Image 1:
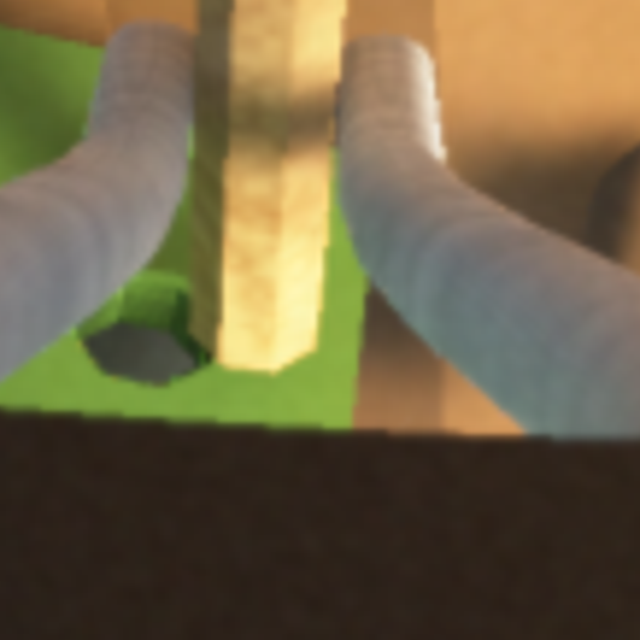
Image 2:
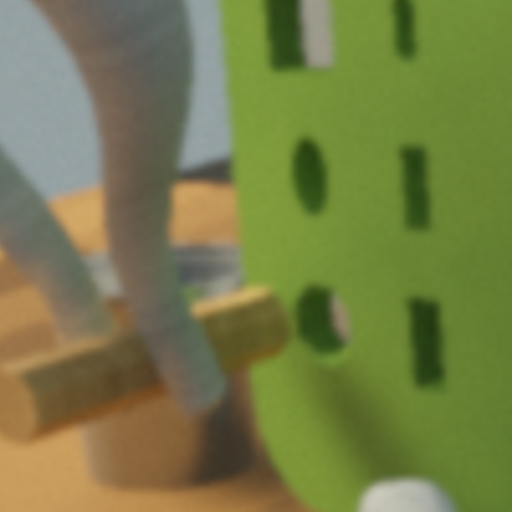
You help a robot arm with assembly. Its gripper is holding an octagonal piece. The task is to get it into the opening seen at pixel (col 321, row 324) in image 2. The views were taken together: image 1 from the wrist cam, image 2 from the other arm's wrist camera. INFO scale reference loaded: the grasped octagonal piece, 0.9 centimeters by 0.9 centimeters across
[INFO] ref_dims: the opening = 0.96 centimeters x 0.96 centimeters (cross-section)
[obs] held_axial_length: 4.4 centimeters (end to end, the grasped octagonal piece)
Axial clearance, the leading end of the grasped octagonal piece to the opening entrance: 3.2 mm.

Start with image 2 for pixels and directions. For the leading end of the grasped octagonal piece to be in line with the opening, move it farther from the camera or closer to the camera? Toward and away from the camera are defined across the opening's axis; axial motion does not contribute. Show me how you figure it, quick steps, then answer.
Image 2: leading end at x=265, y=322, opening at x=321, y=324
Image 1: leading end at x=254, y=319, opening at x=144, y=324
Let g be the gap along the axis, d the offset away from image 2's camera, and s the offset downward in image 2
s ≈ -2.3 mm
In image 2 it looks 7.1 mm out along the axis: 0.78 g + 0.63 d = 7.1
In image 1 it looks 7.7 mm across the axis (right is positive): 0.95 d - 0.31 s = 7.7
Solving: g = 3.2 mm, d = 7.4 mm
Final answer: closer
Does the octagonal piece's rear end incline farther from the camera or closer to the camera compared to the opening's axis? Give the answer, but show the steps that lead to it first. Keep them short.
Leading end at x=265, y=322
30 mm back along its center line: x=100, y=376
If it were straight, that would be at x=80, y=373
The difference has a component of 16.5 px closer to the camera
At about 4.31 px/mm, that's 16.5 / 4.31 = 3.8 mm
Its rear end leans asin(3.8 / 30) = 7° that way, so its leading end points farther from the camera
Final answer: closer
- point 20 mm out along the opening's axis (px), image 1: x=182, y=143
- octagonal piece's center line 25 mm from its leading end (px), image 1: x=267, y=74
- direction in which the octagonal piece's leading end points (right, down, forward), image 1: [-0.10, 0.79, 0.60]
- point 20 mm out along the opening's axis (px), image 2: x=202, y=358
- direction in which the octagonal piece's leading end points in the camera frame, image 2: [0.68, -0.20, 0.70]
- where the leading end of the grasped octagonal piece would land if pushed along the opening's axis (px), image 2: x=284, y=317
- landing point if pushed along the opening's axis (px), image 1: x=247, y=346
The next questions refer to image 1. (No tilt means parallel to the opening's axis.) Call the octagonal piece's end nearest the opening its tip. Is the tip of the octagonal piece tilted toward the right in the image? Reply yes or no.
yes
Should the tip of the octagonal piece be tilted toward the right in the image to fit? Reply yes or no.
no
